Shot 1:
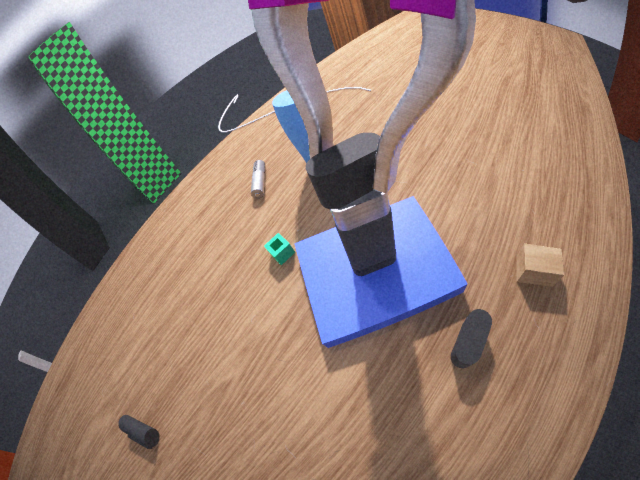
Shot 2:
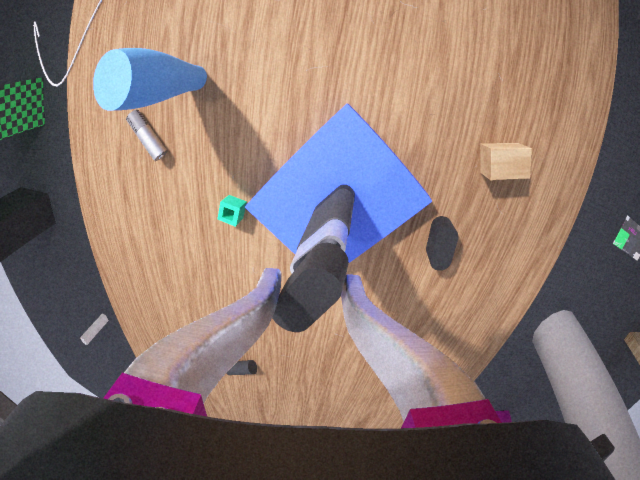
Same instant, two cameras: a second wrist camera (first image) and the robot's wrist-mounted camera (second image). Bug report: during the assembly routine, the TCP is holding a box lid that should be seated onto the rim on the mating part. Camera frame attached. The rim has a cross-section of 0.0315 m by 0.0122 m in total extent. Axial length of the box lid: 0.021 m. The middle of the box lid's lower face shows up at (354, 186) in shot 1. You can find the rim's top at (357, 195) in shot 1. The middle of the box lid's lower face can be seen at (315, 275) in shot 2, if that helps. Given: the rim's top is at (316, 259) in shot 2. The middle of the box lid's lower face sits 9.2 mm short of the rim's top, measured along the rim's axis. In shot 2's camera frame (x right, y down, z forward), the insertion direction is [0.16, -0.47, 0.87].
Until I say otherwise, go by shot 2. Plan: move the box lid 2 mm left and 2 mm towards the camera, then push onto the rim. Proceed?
No. Swing the box lid's rear end 3° right, pivoting on its leading end. Twist it 10° clockwise, as seen from its rear end. Then make that move, and slide it straight on.

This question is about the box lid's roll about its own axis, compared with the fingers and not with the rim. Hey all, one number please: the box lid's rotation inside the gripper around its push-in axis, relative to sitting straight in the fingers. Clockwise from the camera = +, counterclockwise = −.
30°

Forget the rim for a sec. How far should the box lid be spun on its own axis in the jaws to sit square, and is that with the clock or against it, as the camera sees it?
30 degrees against the clock
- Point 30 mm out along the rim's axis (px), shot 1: (345, 150)
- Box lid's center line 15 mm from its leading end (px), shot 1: (347, 162)
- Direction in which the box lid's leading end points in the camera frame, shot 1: [0.29, 0.58, 0.76]
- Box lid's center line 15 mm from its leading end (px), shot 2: (307, 295)
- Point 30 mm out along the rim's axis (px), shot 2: (303, 301)
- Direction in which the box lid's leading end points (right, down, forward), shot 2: [0.21, -0.43, 0.88]
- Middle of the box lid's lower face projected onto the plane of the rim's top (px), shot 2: (319, 263)
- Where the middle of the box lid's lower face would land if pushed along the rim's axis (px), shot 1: (357, 199)
